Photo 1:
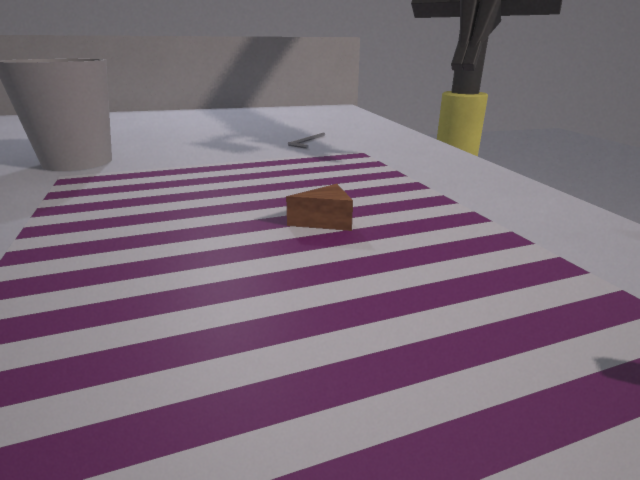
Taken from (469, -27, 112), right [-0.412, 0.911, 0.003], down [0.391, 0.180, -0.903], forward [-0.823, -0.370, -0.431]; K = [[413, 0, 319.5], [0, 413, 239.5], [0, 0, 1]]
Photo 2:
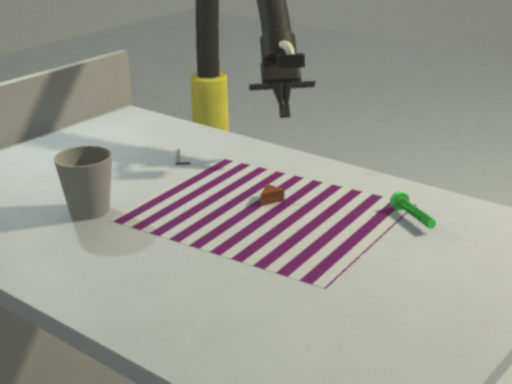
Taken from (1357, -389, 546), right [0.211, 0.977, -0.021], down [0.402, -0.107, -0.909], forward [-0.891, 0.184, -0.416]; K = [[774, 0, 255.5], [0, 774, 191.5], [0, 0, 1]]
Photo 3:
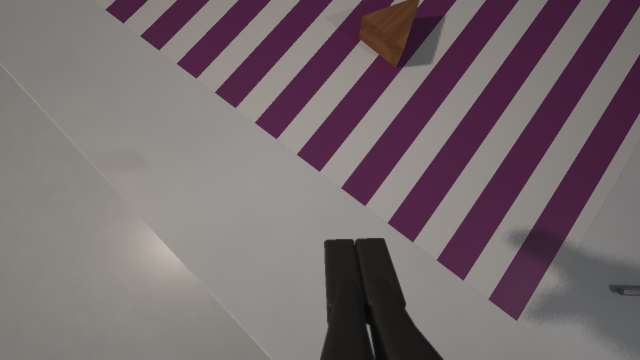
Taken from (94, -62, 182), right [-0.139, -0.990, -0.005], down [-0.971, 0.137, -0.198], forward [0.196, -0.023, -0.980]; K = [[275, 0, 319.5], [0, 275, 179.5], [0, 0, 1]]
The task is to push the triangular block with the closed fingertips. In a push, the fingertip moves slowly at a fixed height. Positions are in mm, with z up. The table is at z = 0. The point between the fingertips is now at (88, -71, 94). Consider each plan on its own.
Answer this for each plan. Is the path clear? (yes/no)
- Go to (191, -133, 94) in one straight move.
yes
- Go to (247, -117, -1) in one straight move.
no
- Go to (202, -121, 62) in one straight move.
yes
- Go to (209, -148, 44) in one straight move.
yes
